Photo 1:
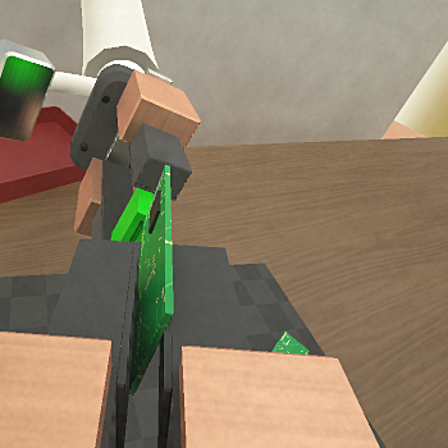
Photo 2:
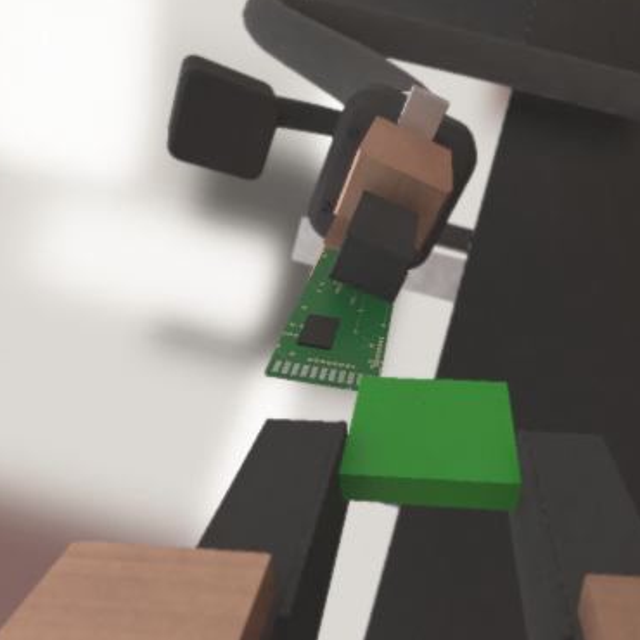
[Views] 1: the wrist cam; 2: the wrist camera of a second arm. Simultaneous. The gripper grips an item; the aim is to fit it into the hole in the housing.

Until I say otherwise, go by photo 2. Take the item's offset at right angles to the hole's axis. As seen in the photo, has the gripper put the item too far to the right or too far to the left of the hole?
It has put it too far to the left.
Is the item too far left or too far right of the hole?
left
